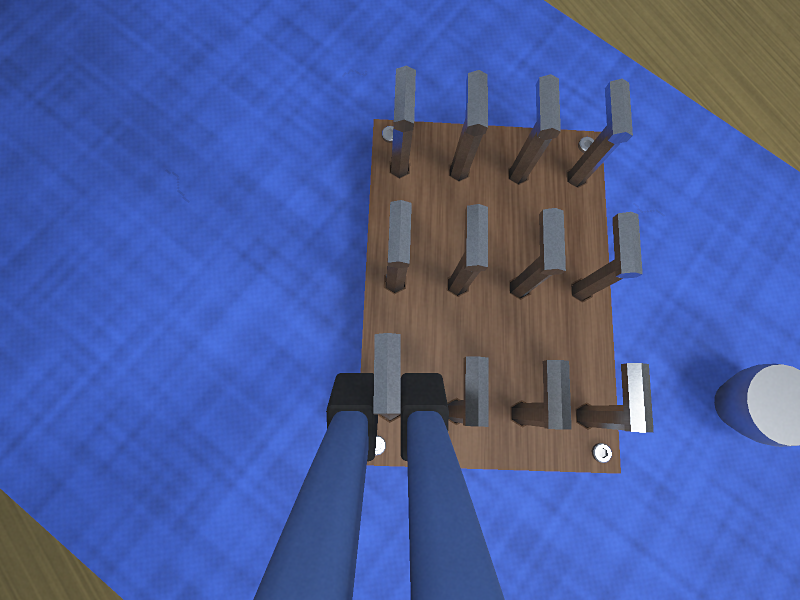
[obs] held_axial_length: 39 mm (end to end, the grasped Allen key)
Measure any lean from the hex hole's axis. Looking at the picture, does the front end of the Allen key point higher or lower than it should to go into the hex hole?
lower

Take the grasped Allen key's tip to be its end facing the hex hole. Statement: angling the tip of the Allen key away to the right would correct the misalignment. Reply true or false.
false
